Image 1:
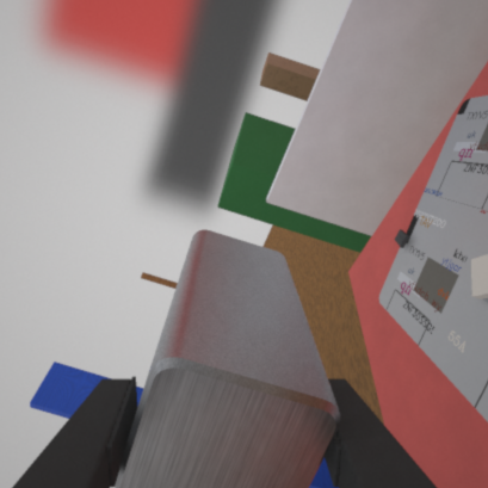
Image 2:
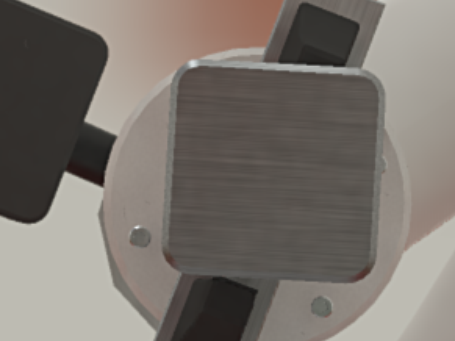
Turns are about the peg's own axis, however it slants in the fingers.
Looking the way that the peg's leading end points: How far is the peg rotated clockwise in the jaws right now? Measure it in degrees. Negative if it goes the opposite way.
17.5
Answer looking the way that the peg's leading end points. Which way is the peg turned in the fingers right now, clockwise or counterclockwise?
clockwise
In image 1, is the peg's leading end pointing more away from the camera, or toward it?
away
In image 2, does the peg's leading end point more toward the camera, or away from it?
toward
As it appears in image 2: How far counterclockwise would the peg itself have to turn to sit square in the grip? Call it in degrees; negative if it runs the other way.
-17.5
